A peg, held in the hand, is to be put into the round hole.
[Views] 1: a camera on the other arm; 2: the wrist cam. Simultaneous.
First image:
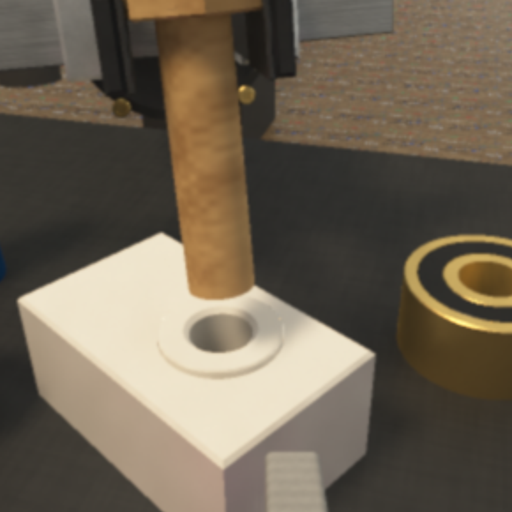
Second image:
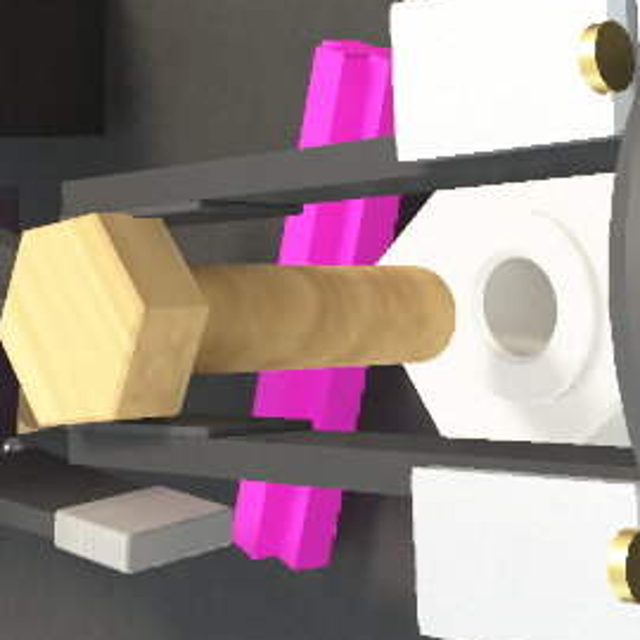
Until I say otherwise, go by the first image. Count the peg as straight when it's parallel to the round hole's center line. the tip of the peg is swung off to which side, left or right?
right
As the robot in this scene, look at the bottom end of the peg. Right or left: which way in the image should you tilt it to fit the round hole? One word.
left
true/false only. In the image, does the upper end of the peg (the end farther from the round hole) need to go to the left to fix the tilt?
false
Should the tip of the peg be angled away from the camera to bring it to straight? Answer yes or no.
yes
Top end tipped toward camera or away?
away
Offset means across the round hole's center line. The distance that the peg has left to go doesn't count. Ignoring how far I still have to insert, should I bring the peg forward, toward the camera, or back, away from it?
I should bring it back.
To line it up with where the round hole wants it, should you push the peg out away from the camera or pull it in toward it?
Push out
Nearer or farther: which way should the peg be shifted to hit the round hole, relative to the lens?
Farther
